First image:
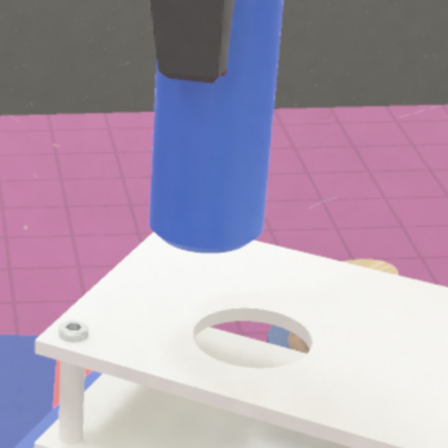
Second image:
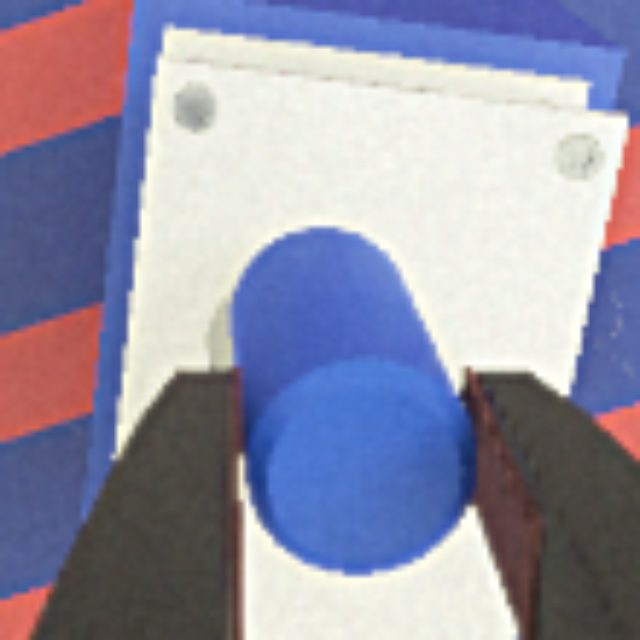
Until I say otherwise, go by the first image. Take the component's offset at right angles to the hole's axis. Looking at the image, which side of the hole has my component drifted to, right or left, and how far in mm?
Left, 10.7 mm
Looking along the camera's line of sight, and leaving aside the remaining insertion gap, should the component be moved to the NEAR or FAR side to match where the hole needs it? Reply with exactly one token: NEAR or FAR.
NEAR
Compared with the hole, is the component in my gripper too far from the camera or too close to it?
It's too far from the camera.
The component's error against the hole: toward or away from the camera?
Away
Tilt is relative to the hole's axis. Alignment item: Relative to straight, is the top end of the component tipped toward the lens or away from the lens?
The top end is tipped 2° away from the lens.
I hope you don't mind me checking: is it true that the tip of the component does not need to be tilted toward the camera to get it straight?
Yes
